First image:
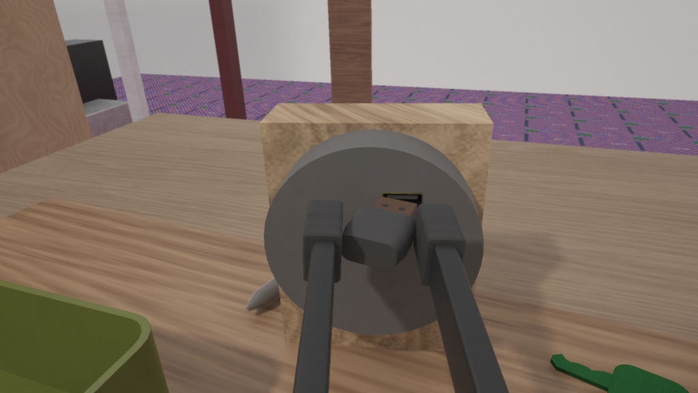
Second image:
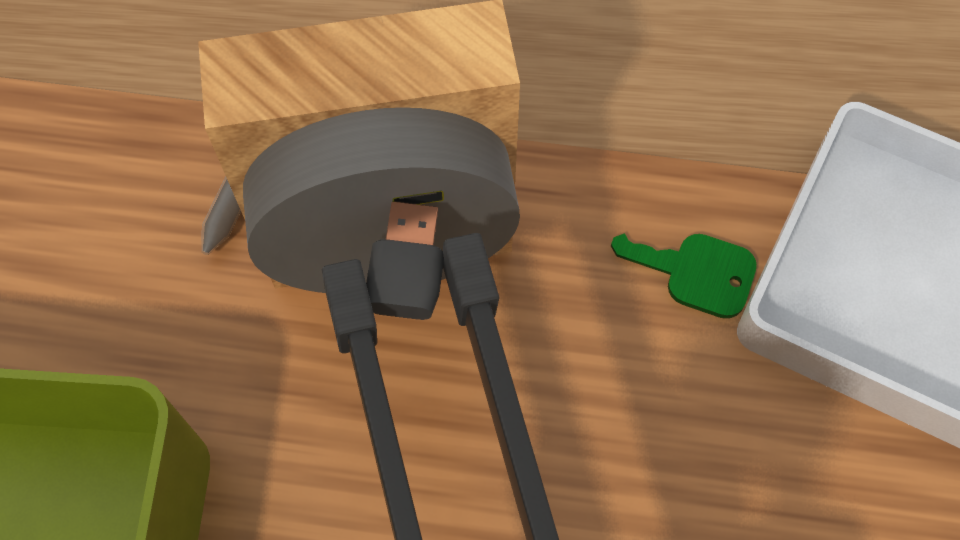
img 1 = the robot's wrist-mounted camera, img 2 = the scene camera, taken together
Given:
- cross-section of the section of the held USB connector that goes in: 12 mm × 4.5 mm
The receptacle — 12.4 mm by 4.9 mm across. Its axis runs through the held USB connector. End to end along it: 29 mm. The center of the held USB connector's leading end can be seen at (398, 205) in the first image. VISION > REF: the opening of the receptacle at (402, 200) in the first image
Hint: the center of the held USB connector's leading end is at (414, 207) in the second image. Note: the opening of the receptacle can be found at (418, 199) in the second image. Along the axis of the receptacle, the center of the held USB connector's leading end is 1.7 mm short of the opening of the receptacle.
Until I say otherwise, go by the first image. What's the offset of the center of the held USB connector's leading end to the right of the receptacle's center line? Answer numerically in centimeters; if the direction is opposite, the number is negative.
-0.13
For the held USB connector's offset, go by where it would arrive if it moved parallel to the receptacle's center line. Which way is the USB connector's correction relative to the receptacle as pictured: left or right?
Right
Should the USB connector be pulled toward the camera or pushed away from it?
pulled
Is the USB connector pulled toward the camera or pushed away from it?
pushed
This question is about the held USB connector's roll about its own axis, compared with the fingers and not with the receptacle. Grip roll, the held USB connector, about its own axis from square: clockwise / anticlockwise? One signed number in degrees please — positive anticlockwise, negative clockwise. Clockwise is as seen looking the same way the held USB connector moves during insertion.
0
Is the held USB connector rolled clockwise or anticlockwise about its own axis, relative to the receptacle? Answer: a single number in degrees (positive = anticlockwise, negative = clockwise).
-4
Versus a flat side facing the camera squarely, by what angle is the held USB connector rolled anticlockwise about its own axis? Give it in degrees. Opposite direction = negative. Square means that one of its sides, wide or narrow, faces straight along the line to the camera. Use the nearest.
24
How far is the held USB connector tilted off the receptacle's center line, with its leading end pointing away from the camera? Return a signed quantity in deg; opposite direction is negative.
1
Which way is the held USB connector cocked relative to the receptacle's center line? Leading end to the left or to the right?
Right
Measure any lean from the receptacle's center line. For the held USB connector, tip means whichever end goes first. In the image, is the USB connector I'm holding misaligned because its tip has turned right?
Yes
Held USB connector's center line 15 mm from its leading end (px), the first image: (383, 228)
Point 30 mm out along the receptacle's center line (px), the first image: (402, 252)
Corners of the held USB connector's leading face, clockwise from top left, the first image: (380, 195), (417, 203), (415, 216), (379, 208)
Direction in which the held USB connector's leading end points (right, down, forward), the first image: [0.36, -0.41, 0.84]
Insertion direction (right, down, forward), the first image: [0.10, -0.44, 0.89]
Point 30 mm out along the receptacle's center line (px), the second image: (435, 305)
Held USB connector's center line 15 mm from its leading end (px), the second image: (407, 260)
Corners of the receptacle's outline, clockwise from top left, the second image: (393, 198), (441, 191), (442, 200), (395, 207)
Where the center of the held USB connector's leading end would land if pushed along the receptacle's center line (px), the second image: (413, 201)
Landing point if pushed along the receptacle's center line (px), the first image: (398, 203)
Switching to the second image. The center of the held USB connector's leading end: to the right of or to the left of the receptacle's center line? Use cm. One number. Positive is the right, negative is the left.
-0.13
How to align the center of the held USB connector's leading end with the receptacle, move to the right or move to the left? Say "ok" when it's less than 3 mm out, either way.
ok
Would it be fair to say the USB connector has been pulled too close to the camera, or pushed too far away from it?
pushed
